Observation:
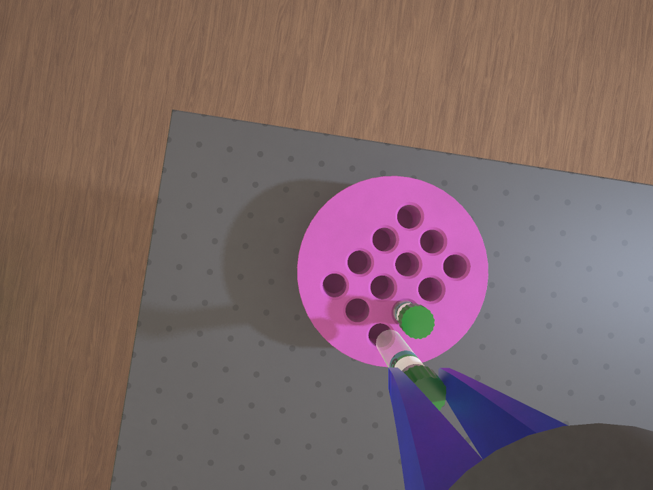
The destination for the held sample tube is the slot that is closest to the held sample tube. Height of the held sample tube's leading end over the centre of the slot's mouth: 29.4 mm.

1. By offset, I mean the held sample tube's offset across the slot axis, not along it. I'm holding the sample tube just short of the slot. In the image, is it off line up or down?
up

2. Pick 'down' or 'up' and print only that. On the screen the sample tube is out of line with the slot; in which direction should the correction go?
down

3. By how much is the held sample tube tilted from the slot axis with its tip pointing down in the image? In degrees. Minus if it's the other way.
-11.2

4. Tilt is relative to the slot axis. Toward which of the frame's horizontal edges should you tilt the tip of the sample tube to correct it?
Toward the bottom edge

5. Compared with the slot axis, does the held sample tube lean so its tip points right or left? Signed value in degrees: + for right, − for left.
-7.8

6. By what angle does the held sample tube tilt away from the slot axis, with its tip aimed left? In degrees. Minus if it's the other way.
+7.8

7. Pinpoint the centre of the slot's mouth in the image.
(380, 336)

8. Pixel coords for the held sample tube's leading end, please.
(388, 341)

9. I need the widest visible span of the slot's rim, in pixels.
24

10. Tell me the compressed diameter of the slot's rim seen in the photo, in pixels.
24

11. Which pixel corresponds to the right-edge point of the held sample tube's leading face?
(399, 340)

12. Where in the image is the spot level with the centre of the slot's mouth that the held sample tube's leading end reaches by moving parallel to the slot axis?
(381, 330)

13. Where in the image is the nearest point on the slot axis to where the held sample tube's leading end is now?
(387, 347)
